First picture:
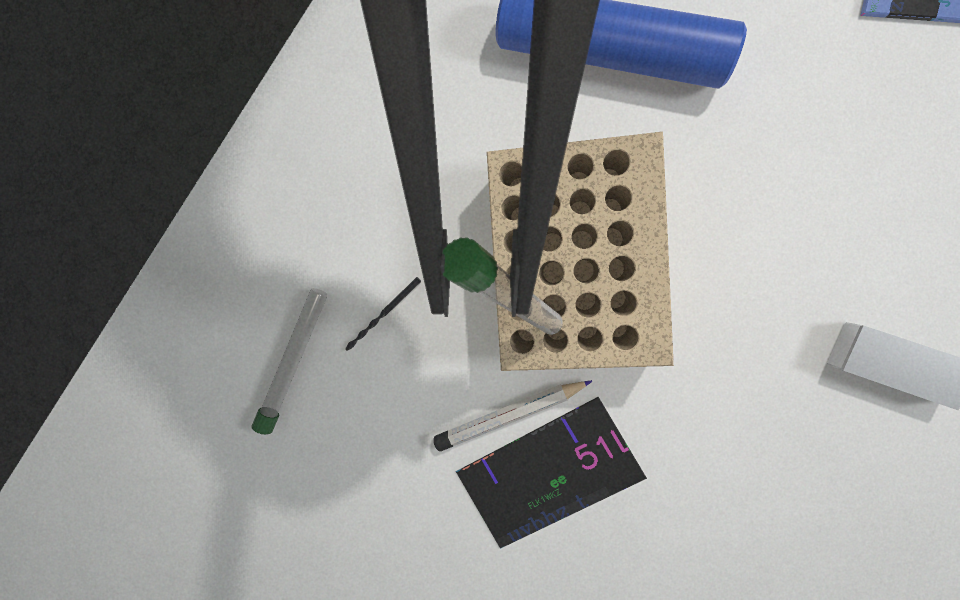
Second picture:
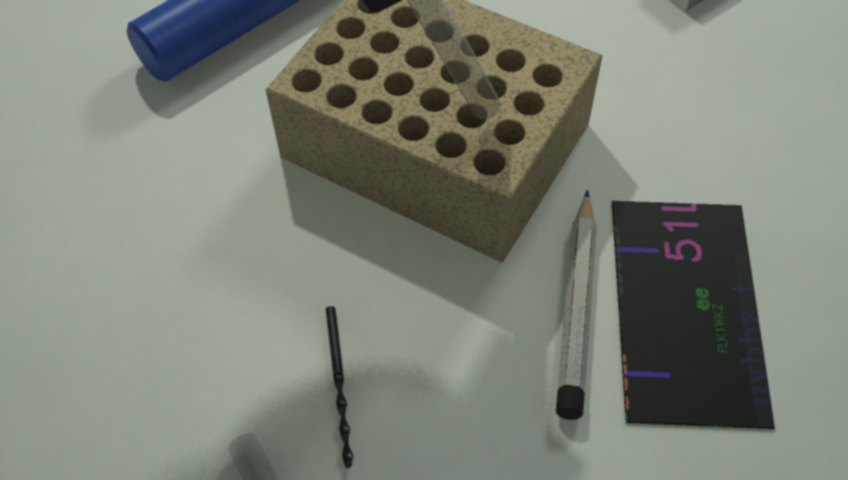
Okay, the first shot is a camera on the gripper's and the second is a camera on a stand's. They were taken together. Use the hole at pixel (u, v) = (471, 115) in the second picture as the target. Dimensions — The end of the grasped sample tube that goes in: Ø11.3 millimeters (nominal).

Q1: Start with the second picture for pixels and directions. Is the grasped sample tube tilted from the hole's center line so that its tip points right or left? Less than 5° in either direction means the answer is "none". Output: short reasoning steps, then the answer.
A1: Tip at x=487, y=108
50 mm back along its center line: x=441, y=27
If it were straight, that would be at x=493, y=15
The difference has a component of 51.6 px left
At about 2.84 px/mm, that's 51.6 / 2.84 = 18.2 mm
Its back end leans asin(18.2 / 50) = 21° that way, so its tip points right
Answer: Right

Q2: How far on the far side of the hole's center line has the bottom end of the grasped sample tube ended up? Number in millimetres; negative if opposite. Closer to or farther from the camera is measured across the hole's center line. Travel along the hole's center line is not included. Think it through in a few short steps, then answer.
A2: Tip at x=487, y=108, hole at x=471, y=115
Gap along the axis ≈ 9.6 mm
Pushed straight in, it lands at x=486, y=123
Its miss has a component of 7.7 px to the near side
Scale that way ≈ 1.92 px/mm
Offset = 7.7 / 1.92 = 4.0 mm
Answer: -4.0

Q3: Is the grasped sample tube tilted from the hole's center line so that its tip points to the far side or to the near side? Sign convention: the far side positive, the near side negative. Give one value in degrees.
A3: 4
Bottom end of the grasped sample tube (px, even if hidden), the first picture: x=551, y=323
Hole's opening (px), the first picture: x=553, y=307
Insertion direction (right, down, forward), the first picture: [0.18, -0.06, 0.98]
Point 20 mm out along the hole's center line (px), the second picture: x=473, y=82
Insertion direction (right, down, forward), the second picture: [0.01, 0.54, 0.84]
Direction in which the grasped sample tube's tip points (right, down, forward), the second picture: [0.38, 0.47, 0.80]
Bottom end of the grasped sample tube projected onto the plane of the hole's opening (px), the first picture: x=552, y=321

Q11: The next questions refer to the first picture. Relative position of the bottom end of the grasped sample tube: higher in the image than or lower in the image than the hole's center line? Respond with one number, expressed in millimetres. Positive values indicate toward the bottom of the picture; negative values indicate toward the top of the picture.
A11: 7.3

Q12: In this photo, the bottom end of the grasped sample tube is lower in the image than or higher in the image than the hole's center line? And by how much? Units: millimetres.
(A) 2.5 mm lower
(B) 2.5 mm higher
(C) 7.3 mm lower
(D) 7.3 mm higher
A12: C

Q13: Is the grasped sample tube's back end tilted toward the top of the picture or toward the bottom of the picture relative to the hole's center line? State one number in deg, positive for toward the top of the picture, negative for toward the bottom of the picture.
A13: 17

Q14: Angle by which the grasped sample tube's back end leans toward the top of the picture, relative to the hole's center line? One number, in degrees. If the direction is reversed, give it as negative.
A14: 17
